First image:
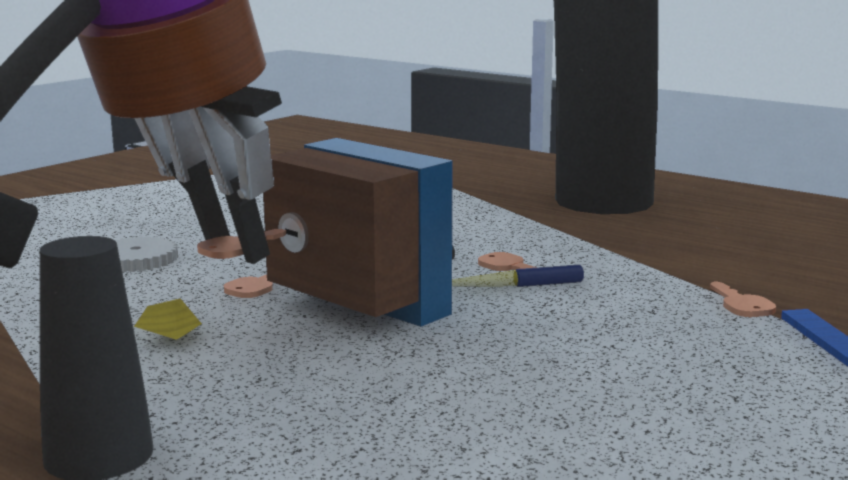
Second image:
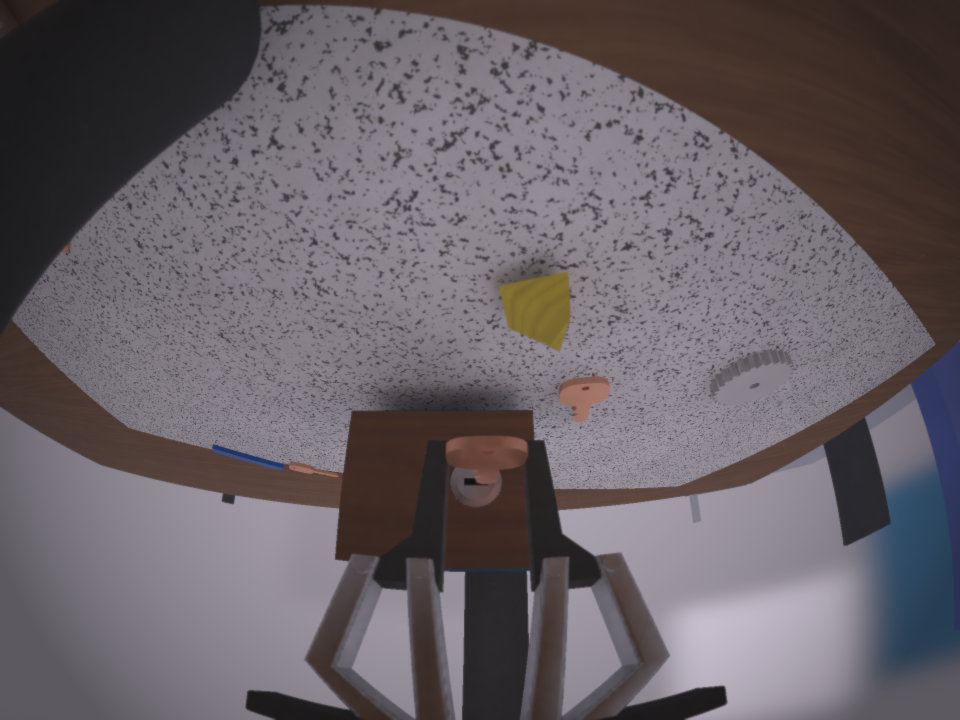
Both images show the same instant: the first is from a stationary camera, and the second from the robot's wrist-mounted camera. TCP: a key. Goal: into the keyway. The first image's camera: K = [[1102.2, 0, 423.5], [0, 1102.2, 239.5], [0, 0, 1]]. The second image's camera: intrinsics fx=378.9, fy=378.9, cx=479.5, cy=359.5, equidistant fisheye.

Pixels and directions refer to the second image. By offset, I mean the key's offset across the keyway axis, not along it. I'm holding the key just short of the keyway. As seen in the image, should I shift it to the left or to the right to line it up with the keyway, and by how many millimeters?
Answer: To the left, 3.6 mm
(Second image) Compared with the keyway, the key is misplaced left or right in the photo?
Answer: Right
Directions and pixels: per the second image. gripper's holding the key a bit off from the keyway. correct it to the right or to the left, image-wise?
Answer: to the left
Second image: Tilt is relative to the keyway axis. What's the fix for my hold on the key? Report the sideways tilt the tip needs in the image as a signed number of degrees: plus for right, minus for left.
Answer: 1.7°
